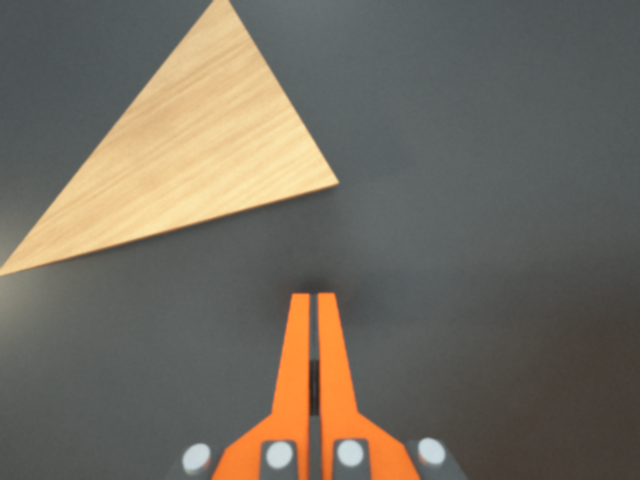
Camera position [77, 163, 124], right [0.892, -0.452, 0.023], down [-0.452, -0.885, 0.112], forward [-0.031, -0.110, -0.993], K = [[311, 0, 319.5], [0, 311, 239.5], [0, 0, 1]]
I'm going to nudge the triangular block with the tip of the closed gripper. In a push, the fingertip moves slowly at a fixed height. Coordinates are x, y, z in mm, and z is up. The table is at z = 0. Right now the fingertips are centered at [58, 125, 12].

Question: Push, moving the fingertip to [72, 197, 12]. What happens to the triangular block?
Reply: It slides, and turns counterclockwise by about 35° (seen from above).
